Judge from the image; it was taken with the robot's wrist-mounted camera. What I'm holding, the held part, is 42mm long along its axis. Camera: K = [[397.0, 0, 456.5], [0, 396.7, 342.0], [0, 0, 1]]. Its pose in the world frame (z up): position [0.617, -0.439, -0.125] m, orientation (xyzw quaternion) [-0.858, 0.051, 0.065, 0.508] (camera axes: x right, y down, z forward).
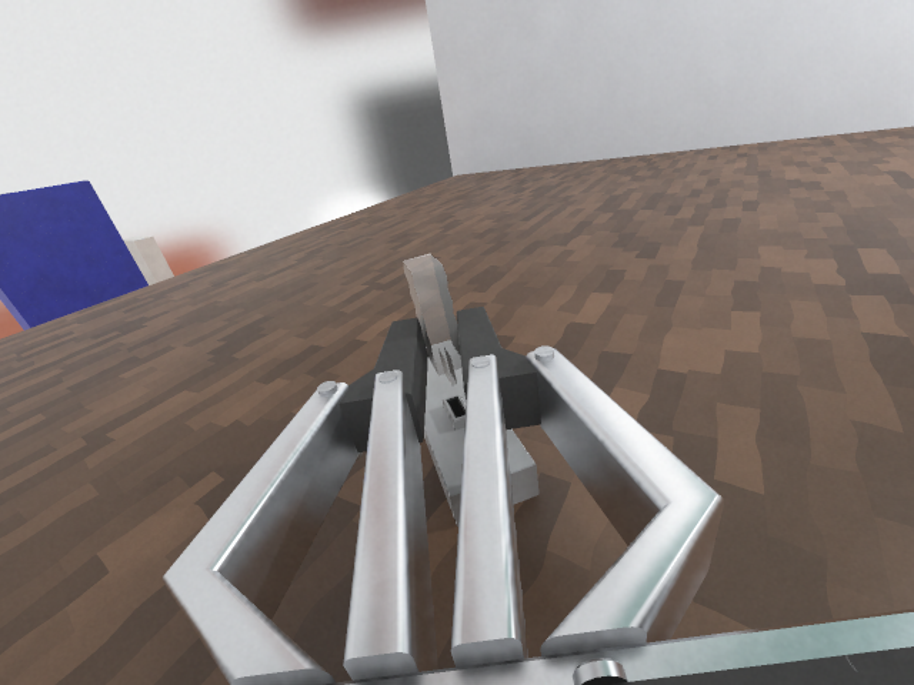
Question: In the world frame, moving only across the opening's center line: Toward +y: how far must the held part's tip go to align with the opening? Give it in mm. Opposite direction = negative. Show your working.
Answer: Move to the right ≈ 0.0 mm, along [0.99, 0.11, 0.00]
Move away from the viewer ≈ -2.9 mm, along [-0.11, 0.99, 0.00]
y: 0.0 × 0.11 + -2.9 × 0.99 = -2.9 mm
=> -2.9
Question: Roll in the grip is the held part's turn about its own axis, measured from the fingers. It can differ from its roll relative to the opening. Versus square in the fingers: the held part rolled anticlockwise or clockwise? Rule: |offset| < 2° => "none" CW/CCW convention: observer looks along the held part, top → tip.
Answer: Anticlockwise
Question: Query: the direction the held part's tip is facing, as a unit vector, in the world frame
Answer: [0.04, -0.01, -1.00]
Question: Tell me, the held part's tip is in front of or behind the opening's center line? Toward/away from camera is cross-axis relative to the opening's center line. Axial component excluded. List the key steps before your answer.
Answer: Tip at (450,378), opening at (456,406)
Gap along the axis ≈ 9.9 mm
Pushed straight in, it lands at (455,401)
Its miss has a component of 5.0 px away from the viewer
Scale that way ≈ 1.74 px/mm
Offset = 5.0 / 1.74 = 2.9 mm
=> Behind
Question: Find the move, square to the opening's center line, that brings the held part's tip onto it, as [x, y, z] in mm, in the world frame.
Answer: [0.3, -2.8, 0.0]
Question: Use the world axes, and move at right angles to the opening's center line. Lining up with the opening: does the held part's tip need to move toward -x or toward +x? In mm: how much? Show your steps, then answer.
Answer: Move to the right ≈ 0.0 mm, along [0.99, 0.11, 0.00]
Move away from the viewer ≈ -2.9 mm, along [-0.11, 0.99, 0.00]
x: 0.0 × 0.99 + -2.9 × -0.11 = 0.3 mm
=> +x, 0.3 mm
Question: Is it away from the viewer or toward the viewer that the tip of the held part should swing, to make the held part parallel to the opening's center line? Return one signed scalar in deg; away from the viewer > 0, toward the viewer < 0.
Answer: 1
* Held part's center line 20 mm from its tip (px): (437,327)
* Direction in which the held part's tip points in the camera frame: [0.20, 0.86, 0.46]
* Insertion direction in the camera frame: [0.16, 0.86, 0.48]
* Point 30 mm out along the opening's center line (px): (440,330)
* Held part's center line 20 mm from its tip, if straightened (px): (440,327)
